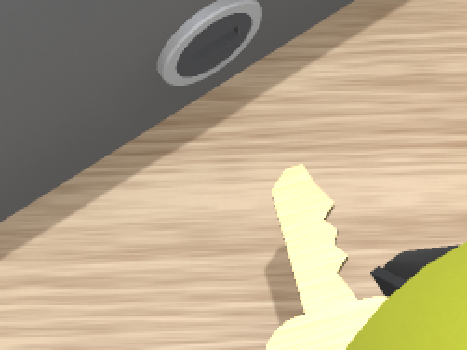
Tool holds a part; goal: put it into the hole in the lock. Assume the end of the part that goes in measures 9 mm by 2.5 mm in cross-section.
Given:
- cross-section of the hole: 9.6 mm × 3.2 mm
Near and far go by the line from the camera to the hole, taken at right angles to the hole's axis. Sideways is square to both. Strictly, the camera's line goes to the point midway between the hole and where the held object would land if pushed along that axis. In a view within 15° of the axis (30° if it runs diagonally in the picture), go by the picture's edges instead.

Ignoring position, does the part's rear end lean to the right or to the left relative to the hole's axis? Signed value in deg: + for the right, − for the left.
-22
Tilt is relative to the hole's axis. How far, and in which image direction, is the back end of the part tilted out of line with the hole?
22° to the left
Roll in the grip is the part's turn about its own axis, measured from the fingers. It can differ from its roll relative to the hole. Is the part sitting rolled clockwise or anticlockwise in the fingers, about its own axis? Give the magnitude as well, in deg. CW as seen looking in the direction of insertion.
1 deg anticlockwise
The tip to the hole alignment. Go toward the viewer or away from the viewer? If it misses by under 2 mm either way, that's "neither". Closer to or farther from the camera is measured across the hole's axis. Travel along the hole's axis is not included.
neither
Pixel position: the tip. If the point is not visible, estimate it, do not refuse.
[294, 168]
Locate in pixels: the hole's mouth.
[214, 45]
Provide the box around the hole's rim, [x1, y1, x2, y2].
[189, 25, 238, 65]
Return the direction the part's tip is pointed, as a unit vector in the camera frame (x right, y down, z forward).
[-0.22, -0.91, 0.36]
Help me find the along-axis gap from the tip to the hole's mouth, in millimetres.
25.0
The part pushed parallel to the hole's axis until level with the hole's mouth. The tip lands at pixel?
[203, 54]
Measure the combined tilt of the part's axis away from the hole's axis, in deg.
22
